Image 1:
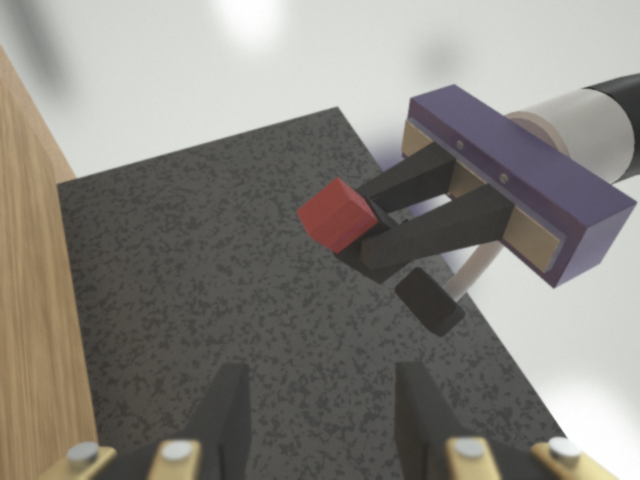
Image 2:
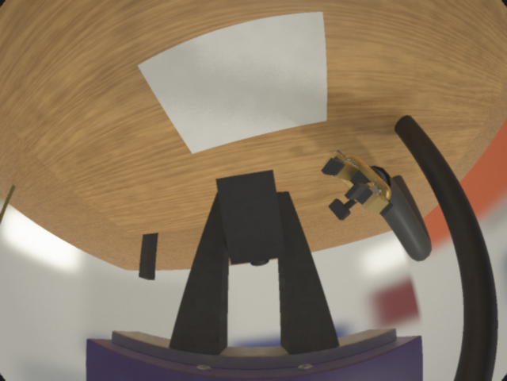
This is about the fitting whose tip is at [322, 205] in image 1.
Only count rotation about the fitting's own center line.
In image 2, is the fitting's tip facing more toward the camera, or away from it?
Away
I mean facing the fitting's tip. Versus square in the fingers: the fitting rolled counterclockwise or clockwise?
Clockwise
